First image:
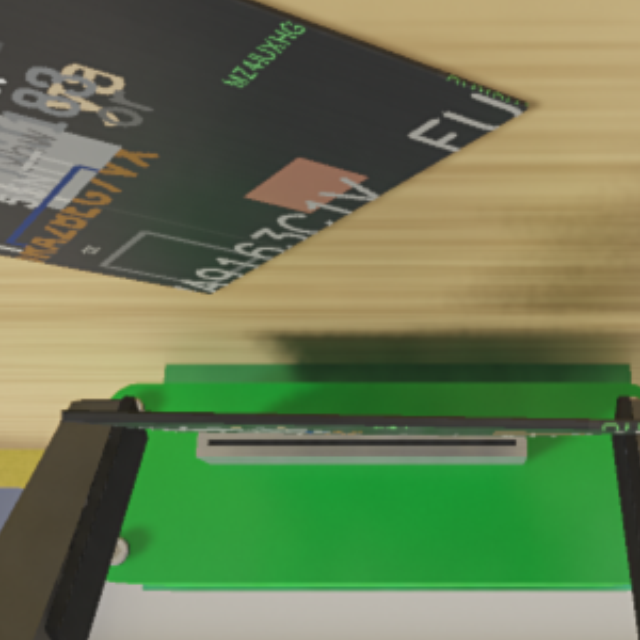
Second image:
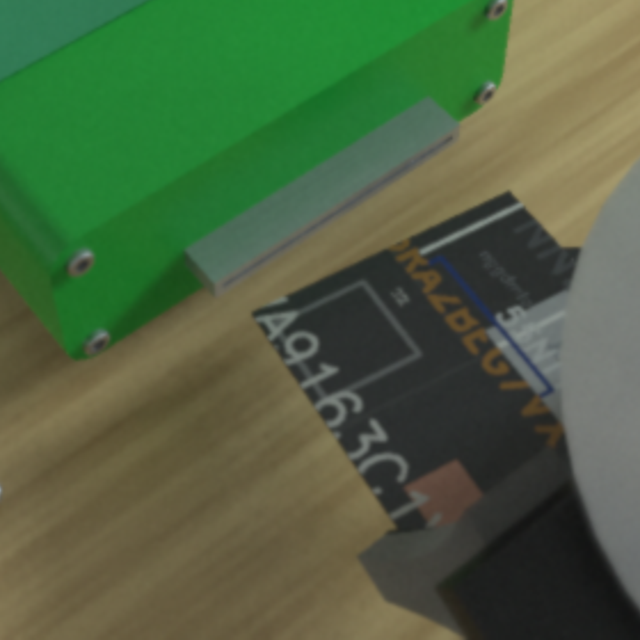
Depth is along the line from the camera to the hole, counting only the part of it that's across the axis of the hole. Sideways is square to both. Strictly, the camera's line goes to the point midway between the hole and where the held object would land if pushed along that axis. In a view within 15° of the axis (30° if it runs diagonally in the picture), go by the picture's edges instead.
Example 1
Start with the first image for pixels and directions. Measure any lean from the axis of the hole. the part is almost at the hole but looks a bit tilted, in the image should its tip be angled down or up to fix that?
its tip should be angled down.
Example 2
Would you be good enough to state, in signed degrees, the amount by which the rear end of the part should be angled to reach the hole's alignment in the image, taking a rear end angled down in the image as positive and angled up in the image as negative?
-9°
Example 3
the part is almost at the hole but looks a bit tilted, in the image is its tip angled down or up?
its tip is angled up.
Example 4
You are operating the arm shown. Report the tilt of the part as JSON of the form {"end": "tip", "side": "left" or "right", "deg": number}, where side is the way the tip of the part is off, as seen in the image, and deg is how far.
{"end": "tip", "side": "left", "deg": 9}
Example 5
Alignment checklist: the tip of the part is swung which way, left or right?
left
